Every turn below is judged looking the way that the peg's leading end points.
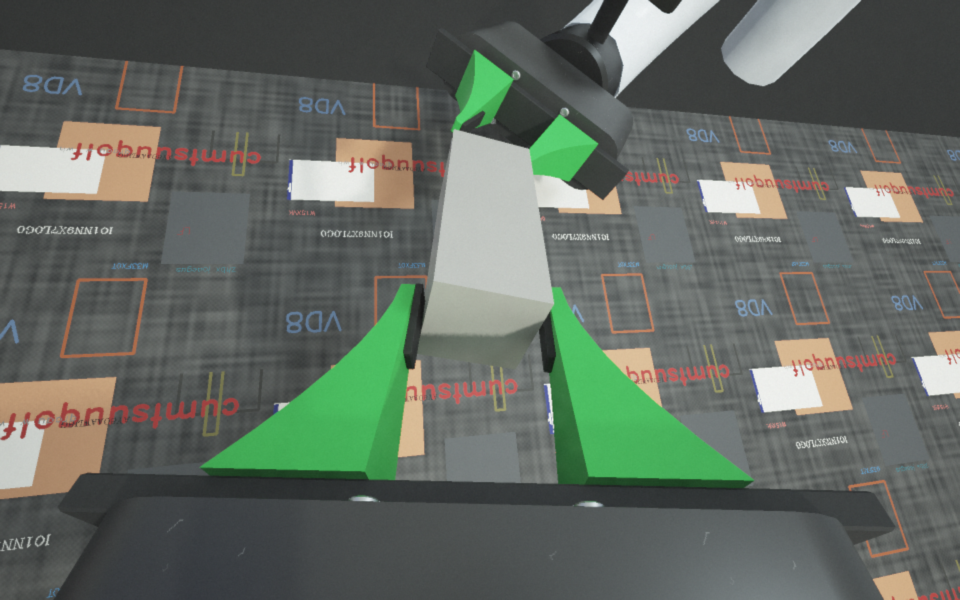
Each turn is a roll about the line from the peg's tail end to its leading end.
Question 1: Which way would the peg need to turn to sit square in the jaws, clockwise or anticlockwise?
anticlockwise

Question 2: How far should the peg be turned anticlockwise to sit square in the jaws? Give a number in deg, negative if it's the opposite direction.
13.8
